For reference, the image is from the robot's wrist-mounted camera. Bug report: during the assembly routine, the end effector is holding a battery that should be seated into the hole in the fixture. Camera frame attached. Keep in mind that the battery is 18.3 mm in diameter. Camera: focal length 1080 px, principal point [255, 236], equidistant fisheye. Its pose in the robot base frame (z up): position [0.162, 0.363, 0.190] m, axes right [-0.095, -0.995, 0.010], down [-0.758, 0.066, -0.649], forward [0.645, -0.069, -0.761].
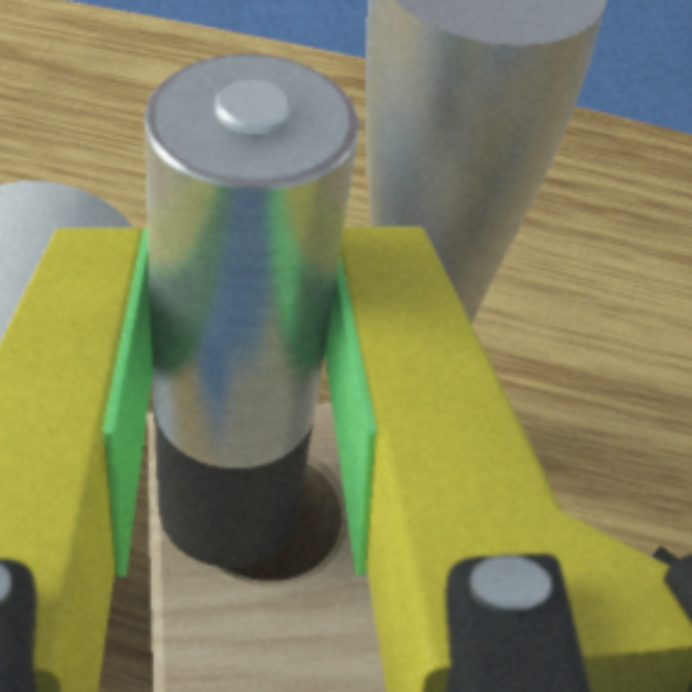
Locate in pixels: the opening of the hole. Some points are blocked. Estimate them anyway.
[270, 512]
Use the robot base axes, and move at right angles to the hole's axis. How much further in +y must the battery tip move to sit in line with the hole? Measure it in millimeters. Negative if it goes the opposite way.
-5.5
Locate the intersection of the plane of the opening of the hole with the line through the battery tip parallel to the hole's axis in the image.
[228, 510]
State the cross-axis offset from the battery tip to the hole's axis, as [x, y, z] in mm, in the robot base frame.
[-0.9, -5.5, 0.0]
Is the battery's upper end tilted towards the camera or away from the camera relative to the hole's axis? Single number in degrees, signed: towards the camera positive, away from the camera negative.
-4
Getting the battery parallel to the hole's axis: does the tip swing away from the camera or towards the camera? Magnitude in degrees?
4 degrees away
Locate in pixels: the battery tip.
[228, 507]
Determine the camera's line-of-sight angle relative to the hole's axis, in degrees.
26
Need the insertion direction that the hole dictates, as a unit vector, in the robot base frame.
[0.00, 0.00, -1.00]
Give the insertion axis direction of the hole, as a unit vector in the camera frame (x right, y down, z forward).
[-0.01, 0.65, 0.76]
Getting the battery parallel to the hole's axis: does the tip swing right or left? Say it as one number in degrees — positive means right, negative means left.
2
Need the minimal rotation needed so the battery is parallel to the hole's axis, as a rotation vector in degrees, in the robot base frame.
[-3, -4, 0]
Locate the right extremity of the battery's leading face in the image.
[298, 509]
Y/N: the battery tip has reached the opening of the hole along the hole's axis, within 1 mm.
yes
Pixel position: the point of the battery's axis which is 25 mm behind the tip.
[235, 394]
